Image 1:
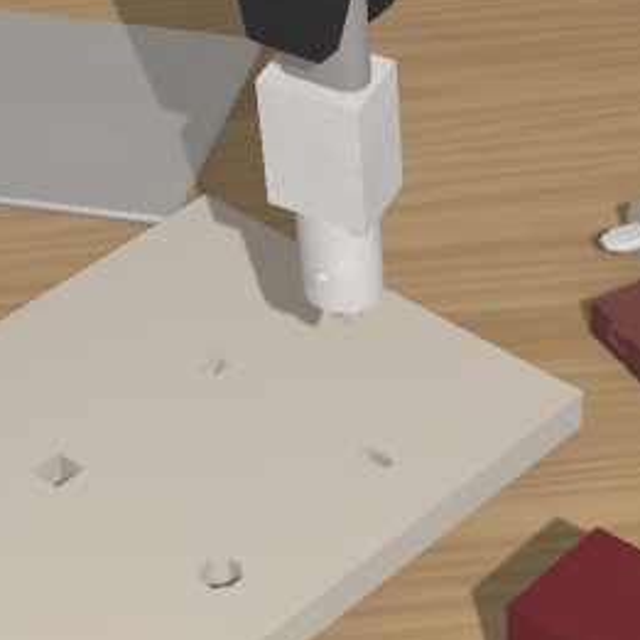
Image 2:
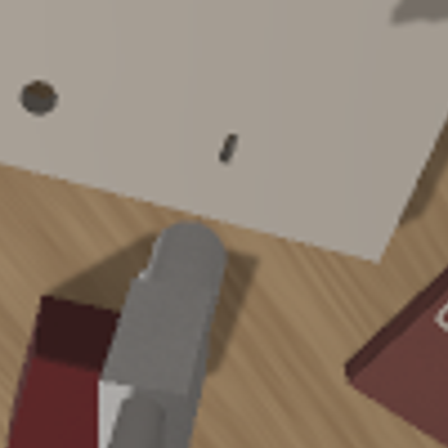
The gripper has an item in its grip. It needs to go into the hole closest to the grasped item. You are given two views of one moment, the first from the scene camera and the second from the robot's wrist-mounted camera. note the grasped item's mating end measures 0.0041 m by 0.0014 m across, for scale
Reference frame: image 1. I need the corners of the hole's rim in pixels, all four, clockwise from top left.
(357, 452), (366, 445), (394, 461), (385, 468)
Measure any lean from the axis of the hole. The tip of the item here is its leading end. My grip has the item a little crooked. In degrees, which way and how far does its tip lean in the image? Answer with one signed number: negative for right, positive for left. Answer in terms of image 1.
-2°
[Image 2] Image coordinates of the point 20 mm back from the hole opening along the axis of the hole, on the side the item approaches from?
(233, 228)
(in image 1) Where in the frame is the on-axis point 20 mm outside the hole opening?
(373, 318)
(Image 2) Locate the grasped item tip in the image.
(197, 227)
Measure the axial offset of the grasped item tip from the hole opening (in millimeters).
22 mm
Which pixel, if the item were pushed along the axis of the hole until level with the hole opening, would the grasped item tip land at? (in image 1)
(349, 476)
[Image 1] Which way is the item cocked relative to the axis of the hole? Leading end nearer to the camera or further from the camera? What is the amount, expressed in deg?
Further, 9°
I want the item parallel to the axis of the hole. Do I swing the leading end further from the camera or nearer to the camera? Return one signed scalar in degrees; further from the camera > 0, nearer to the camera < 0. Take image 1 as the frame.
-9
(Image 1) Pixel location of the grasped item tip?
(345, 321)
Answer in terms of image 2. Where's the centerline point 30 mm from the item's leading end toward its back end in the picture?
(152, 391)
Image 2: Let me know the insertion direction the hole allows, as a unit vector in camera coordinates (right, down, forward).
[0.09, -0.54, 0.84]
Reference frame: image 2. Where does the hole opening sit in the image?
(228, 148)
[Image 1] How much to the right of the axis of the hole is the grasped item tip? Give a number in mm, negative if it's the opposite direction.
-3
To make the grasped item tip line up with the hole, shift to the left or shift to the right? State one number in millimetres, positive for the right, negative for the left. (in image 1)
3
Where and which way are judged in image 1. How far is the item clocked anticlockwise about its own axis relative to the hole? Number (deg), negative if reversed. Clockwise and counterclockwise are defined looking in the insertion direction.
14
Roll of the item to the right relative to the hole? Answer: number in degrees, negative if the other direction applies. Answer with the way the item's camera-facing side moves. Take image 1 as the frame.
14
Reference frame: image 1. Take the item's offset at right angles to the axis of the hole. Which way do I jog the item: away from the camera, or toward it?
away
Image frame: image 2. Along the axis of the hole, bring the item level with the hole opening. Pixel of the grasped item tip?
(195, 139)
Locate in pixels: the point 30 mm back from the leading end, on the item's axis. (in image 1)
(329, 118)
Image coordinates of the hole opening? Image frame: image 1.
(376, 456)
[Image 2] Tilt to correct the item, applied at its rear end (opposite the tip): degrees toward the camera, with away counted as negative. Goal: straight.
2°
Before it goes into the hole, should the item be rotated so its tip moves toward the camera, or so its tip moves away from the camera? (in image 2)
It should be rotated so its tip moves away from the camera.
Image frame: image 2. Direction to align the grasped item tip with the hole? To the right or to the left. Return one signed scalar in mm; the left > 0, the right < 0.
-4
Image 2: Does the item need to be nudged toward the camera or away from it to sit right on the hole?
Away from it
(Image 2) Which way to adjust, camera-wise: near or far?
Far.
